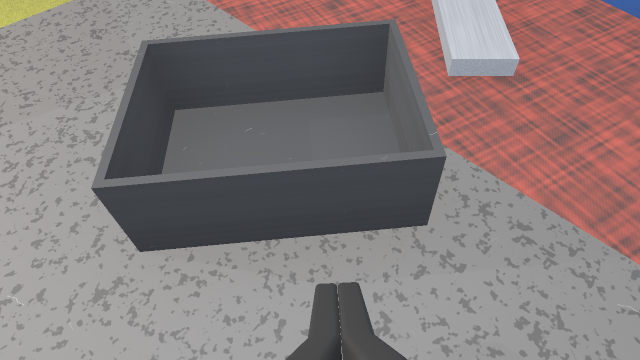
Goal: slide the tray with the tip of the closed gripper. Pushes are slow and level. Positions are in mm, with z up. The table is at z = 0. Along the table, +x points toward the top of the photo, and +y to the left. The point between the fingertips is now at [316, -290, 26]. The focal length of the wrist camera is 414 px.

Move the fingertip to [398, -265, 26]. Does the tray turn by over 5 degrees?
No.
